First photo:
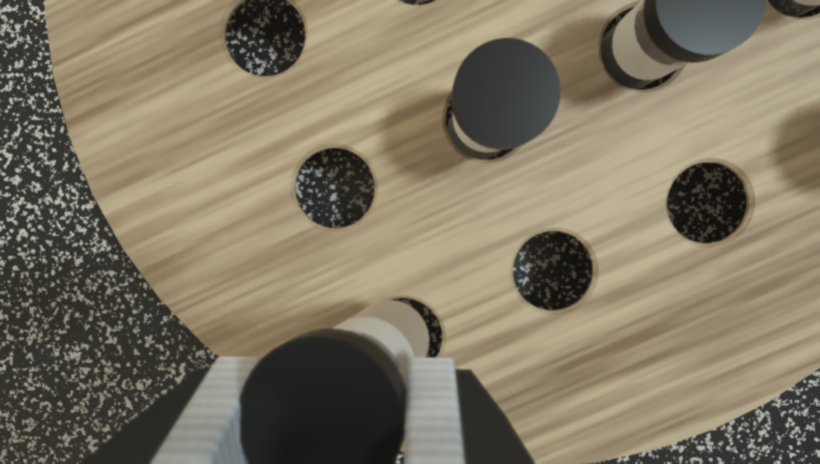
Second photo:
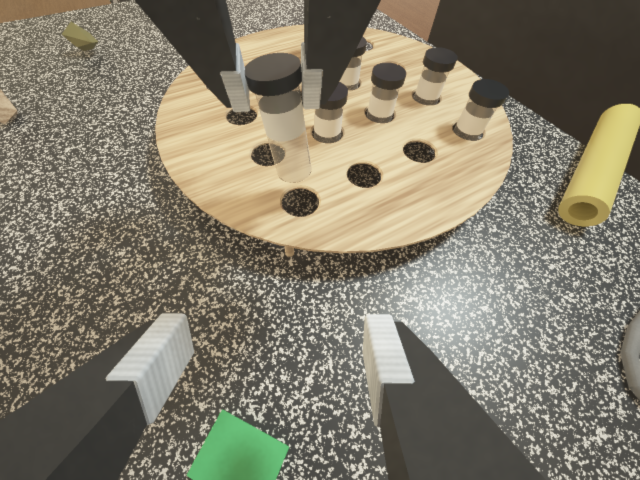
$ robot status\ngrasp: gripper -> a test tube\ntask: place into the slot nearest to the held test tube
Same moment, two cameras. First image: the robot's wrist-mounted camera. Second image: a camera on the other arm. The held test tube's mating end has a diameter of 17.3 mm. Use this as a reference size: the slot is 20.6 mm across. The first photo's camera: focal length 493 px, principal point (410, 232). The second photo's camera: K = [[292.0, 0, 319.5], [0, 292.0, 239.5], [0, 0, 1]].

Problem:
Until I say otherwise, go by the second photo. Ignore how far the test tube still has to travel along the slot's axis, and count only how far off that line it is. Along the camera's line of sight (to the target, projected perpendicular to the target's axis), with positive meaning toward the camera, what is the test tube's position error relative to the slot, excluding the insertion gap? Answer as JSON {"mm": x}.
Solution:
{"mm": -4.5}
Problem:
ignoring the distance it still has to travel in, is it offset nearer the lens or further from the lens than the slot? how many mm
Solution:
further from the lens, 4.5 mm
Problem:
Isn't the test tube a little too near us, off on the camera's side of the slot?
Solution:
No
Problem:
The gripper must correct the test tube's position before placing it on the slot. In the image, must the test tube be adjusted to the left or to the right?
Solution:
To the right
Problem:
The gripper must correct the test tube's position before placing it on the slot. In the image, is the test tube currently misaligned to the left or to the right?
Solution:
To the left
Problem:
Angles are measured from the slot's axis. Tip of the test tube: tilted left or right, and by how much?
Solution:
Right by 6.7°
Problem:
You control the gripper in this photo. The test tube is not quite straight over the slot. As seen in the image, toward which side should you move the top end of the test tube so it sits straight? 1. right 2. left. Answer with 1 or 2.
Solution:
1
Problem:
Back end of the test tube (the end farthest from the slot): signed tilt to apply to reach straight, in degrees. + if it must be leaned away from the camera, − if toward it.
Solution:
-3.7°
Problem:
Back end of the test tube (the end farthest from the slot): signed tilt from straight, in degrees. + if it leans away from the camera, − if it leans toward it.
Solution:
3.7°
